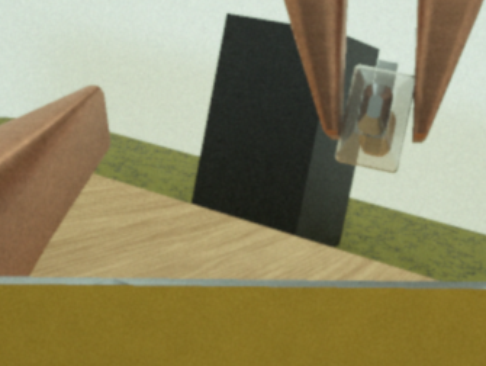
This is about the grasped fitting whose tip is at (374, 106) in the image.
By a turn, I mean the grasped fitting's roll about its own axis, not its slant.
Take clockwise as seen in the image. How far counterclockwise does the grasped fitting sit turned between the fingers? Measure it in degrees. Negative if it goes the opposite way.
-10
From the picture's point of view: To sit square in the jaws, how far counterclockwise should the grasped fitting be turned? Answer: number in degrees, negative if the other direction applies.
10
